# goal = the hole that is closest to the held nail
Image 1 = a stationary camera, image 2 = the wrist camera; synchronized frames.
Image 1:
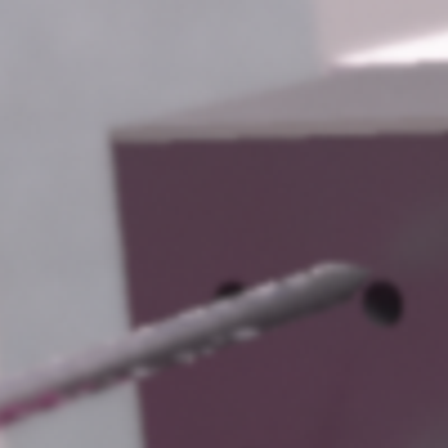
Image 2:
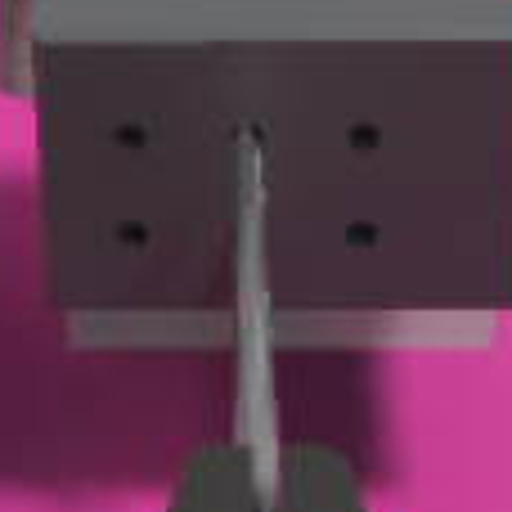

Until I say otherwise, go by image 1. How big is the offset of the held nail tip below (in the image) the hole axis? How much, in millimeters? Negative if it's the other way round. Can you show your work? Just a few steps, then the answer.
Tip at (368, 272), hole at (382, 303)
Gap along the axis ≈ 1.1 mm
Pushed straight in, it lands at (377, 269)
Its miss has a component of 33.7 px up in the image
Scale that way ≈ 16.11 px/mm
Offset = 33.7 / 16.11 = 2.1 mm
So: -2.1
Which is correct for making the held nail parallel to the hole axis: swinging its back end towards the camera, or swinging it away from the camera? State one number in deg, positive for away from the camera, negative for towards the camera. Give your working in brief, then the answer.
Tip at (368, 272)
30 mm back along its center line: (101, 367)
If it were straight, that would be at (90, 363)
The difference has a component of 9.4 px towards the camera
At about 14.5 px/mm, that's 9.4 / 14.5 = 0.6 mm
Its back end leans asin(0.6 / 30) = 1° that way, so its tip points away from the camera
So: 1
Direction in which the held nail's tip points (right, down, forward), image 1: [0.47, -0.20, 0.86]
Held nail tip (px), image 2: (244, 125)
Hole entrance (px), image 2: (246, 138)
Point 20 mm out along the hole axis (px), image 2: (247, 262)
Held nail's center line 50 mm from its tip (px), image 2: (263, 490)
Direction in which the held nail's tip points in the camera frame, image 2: [0.03, -0.48, 0.88]
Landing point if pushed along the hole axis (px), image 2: (244, 119)
